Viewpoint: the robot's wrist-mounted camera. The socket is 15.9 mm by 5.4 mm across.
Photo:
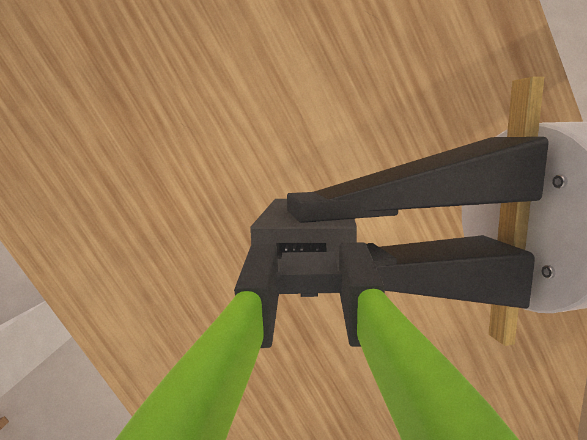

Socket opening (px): [301, 251]
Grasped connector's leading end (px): [308, 259]
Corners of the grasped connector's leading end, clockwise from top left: [282, 252], [334, 251], [334, 266], [283, 267]
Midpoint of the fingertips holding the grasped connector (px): [308, 269]
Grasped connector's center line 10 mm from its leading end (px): [308, 273]
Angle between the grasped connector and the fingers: 0°
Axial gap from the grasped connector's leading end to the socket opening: 5 mm
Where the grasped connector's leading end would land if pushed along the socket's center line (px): [309, 253]

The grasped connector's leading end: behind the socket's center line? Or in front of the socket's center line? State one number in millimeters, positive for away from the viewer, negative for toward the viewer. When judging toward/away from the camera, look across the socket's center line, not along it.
0

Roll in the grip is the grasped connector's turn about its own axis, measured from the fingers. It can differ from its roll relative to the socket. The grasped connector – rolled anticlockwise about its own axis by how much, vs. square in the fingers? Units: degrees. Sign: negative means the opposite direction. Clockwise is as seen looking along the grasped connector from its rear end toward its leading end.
0

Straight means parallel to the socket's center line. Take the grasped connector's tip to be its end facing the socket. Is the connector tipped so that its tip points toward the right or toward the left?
Its tip points toward the left.

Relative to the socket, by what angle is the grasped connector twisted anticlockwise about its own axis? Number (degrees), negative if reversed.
0

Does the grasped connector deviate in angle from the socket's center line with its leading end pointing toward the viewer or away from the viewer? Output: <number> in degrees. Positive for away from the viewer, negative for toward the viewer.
-4
